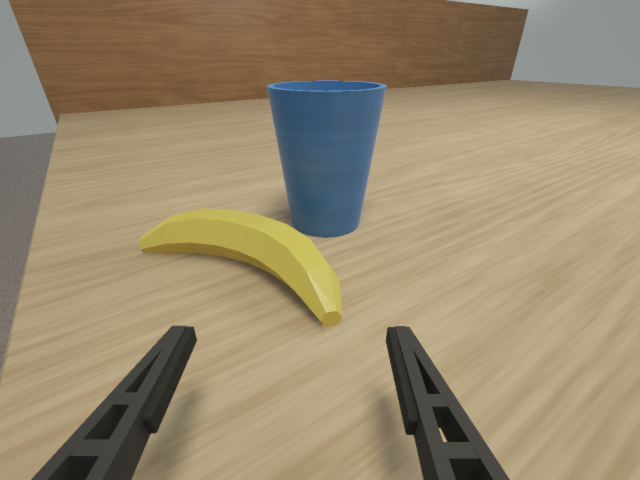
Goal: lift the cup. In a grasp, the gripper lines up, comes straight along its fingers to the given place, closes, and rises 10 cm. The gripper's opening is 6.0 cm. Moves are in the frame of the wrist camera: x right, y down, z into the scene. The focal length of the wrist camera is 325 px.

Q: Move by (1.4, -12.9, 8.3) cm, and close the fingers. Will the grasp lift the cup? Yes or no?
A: No

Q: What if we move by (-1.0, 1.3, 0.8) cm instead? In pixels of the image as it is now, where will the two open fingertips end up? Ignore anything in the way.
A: (175, 363) and (352, 364)

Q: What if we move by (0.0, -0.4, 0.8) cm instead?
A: (204, 313) and (381, 314)

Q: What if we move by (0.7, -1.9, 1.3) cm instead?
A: (228, 267) and (397, 268)

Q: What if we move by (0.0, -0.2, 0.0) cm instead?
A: (196, 325) and (386, 326)

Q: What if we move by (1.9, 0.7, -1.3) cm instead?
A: (245, 371) and (464, 372)

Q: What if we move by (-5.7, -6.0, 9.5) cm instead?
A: (161, 189) and (259, 189)

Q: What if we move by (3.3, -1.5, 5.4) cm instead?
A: (307, 270) and (432, 270)

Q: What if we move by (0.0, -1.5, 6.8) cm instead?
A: (245, 268) and (359, 268)
